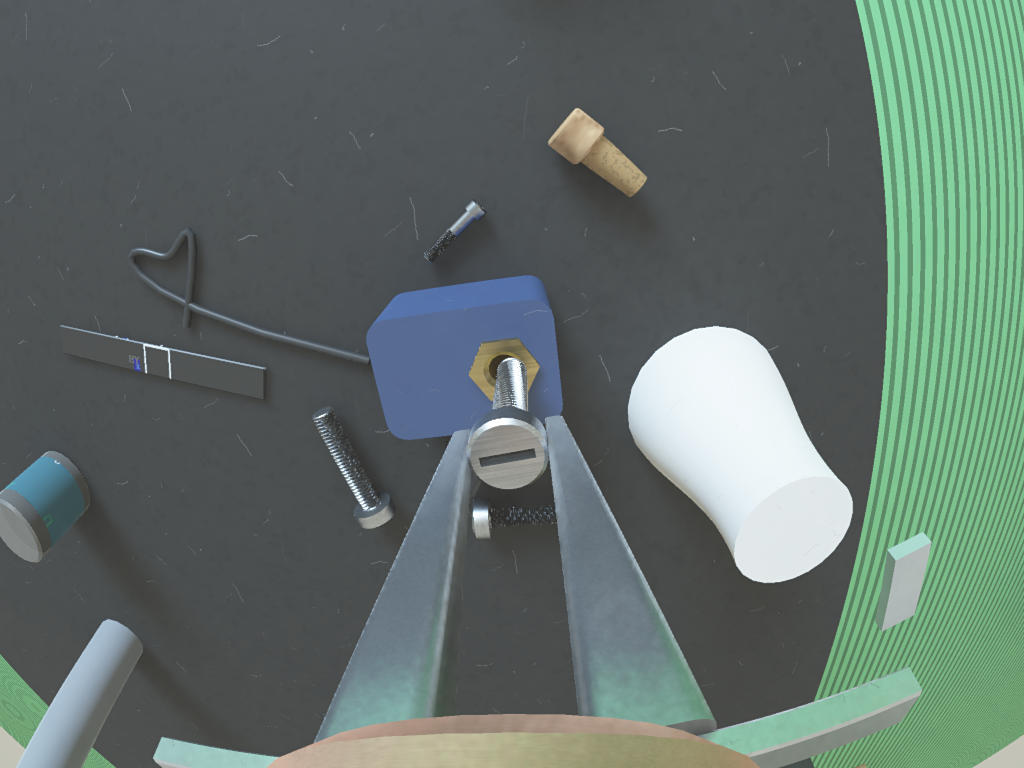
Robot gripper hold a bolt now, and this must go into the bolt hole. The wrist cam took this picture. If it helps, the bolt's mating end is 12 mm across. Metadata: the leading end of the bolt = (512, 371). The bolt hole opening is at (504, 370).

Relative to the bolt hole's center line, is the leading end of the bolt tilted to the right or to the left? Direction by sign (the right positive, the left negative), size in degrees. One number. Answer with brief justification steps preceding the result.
Leading end at (512, 371)
50 mm back along its center line: (509, 427)
If it were straight, that would be at (513, 433)
The difference has a component of 4.1 px to the left
At about 3.25 px/mm, that's 4.1 / 3.25 = 1.3 mm
Its back end leans asin(1.3 / 50) = 1° that way, so its leading end points to the right
So: 1
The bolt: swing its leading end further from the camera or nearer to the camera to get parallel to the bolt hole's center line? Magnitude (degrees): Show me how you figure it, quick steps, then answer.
If it were straight, the bolt would be seen about 22° from end-on
It's seen about 20° from end-on
Its back end leans 22 - 20 = 2° nearer to the camera, so its leading end points further from the camera
So: 2° nearer
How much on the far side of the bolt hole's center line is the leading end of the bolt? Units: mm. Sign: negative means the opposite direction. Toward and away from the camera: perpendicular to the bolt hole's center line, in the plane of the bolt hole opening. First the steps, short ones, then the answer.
Leading end at (512, 371), bolt hole at (504, 370)
Gap along the axis ≈ 1.4 mm
Pushed straight in, it lands at (512, 370)
Its miss has a component of 0.8 px nearer to the camera
Scale that way ≈ 2.34 px/mm
Offset = 0.8 / 2.34 = 0.3 mm
So: -0.3
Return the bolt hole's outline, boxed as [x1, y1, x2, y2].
[488, 356, 519, 385]
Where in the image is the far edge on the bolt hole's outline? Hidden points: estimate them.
(504, 385)
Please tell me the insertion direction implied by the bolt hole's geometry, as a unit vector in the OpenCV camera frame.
[-0.01, -0.41, 0.91]
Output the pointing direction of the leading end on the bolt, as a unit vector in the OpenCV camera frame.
[0.02, -0.37, 0.93]
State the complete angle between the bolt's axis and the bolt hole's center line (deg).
3
